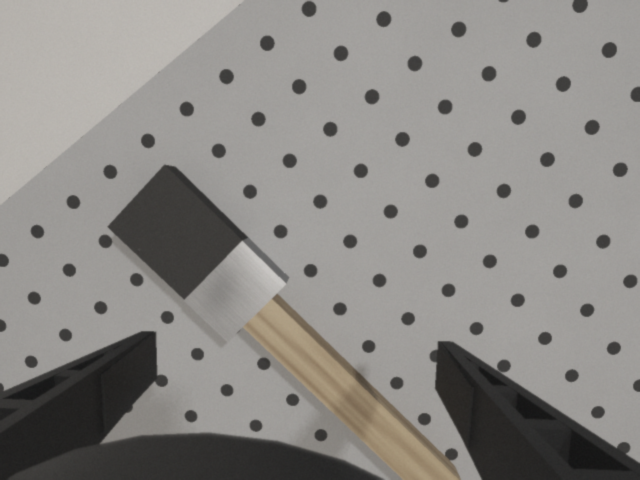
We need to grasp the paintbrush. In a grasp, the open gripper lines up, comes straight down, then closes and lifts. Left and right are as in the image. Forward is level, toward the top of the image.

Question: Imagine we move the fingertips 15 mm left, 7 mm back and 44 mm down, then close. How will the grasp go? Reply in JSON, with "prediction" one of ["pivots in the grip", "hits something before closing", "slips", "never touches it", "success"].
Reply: {"prediction": "success"}

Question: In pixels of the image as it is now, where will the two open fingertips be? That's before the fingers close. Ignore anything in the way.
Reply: (168, 328) and (376, 335)

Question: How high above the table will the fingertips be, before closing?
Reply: 5 mm

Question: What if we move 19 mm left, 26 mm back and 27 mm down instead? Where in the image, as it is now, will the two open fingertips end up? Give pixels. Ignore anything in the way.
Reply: (143, 386) and (368, 394)
